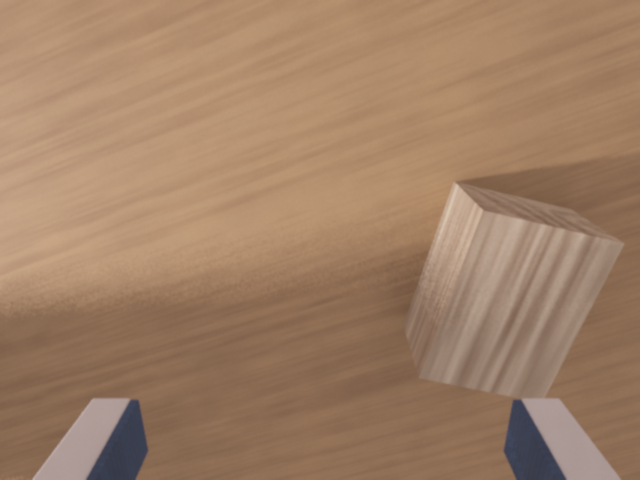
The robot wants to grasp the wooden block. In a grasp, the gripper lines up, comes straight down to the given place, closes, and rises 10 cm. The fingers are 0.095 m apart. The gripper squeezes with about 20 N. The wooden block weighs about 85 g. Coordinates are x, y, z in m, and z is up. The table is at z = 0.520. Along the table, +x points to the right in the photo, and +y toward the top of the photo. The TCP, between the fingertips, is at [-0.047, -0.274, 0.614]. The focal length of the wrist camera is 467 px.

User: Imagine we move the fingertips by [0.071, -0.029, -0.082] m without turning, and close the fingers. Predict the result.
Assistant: It's held firmly, and lifts cleanly.

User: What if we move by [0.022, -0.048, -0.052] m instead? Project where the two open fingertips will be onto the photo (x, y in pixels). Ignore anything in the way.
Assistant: [261, 422] and [497, 422]

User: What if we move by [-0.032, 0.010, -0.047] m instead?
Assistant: [97, 301] and [370, 301]
